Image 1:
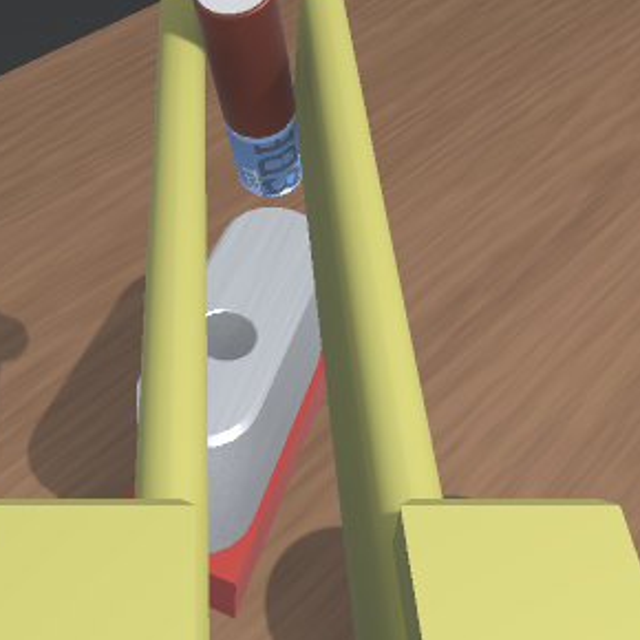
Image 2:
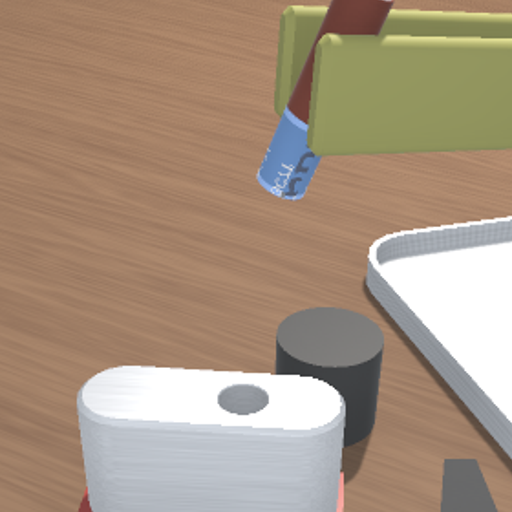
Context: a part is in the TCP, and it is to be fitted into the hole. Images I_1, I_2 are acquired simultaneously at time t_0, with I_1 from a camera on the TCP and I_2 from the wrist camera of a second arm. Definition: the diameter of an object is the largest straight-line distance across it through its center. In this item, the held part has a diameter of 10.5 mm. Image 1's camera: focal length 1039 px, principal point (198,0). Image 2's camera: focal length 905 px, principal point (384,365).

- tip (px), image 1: (271,167)
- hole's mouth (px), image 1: (225,334)
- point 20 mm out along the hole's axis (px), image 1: (227,257)
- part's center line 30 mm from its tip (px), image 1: (246,51)
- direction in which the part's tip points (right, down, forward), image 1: [0.16, 0.63, 0.76]
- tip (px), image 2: (279,186)
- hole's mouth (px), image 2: (243,398)
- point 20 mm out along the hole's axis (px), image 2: (243,326)
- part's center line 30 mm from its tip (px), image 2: (338,55)
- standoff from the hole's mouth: 49.1 mm
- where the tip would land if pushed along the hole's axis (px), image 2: (274,376)
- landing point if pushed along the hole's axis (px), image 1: (261,377)

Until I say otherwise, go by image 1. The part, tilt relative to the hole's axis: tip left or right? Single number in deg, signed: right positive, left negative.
8

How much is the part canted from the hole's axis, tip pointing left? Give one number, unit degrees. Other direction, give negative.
-8

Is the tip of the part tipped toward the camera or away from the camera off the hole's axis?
away

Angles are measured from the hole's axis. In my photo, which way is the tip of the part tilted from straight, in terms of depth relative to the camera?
Away from the camera

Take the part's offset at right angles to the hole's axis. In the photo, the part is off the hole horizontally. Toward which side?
The right side

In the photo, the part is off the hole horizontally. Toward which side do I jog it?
The left side

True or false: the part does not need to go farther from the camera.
False

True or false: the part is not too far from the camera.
True
